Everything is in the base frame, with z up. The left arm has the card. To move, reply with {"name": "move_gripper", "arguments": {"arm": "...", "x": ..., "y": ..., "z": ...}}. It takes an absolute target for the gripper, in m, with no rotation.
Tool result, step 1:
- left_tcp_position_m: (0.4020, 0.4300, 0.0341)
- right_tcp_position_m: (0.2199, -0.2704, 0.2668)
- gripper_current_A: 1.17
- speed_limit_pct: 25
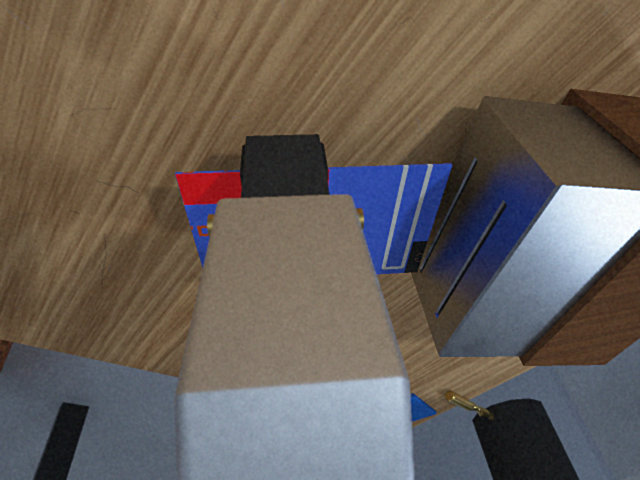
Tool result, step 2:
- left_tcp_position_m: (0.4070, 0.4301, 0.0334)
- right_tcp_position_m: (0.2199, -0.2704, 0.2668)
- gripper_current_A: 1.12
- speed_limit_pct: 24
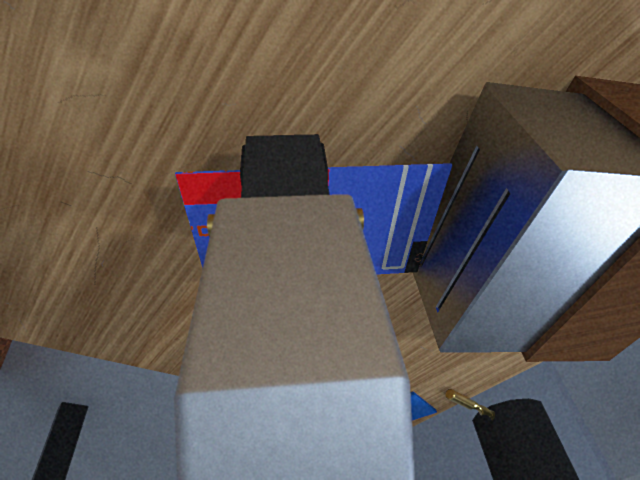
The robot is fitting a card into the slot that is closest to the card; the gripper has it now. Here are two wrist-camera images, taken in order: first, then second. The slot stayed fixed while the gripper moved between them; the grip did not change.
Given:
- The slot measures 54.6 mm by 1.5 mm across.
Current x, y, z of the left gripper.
(0.4070, 0.4301, 0.0334)
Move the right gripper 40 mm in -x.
{"name": "move_gripper", "arguments": {"arm": "right", "x": 0.1799, "y": -0.2704, "z": 0.2668}}
